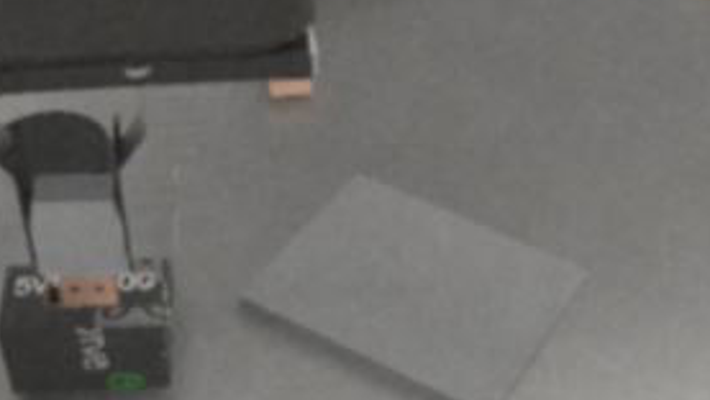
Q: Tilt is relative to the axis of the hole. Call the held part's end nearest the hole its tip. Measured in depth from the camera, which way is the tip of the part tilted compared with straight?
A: Away from the camera
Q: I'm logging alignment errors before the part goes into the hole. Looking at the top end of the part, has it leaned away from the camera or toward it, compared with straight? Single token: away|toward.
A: toward
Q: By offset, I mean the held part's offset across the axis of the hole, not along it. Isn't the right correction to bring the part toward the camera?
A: No
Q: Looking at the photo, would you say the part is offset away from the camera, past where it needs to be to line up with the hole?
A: No
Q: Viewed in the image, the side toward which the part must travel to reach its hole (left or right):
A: Left
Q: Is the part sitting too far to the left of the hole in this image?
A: No
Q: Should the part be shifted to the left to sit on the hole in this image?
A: Yes
